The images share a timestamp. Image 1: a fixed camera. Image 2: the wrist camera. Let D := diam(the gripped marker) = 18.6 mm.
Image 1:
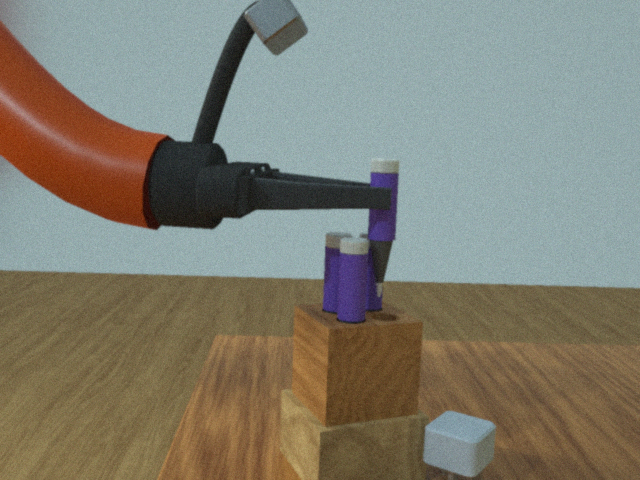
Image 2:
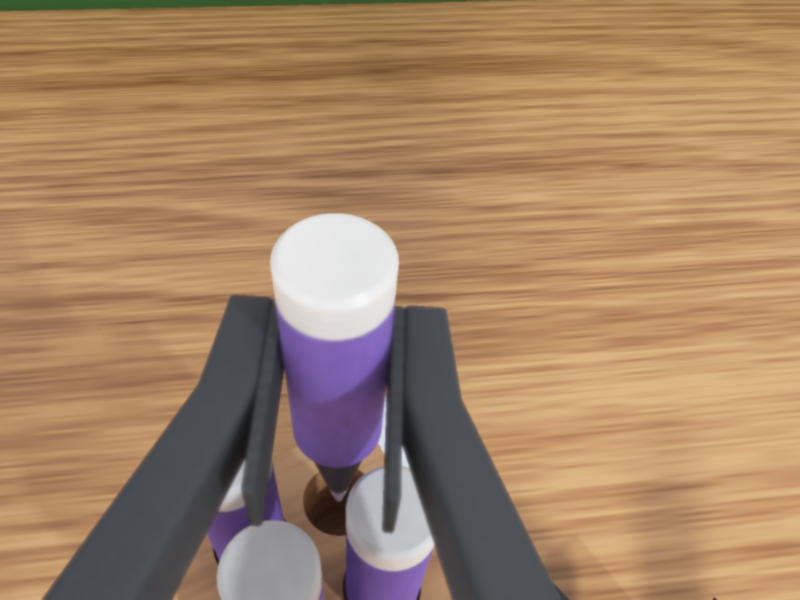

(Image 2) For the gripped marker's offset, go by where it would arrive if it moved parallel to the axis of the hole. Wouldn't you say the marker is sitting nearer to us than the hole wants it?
Yes
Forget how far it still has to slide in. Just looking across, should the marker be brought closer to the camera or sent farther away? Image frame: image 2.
farther away
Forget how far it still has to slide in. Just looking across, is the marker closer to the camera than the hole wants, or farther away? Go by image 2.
closer
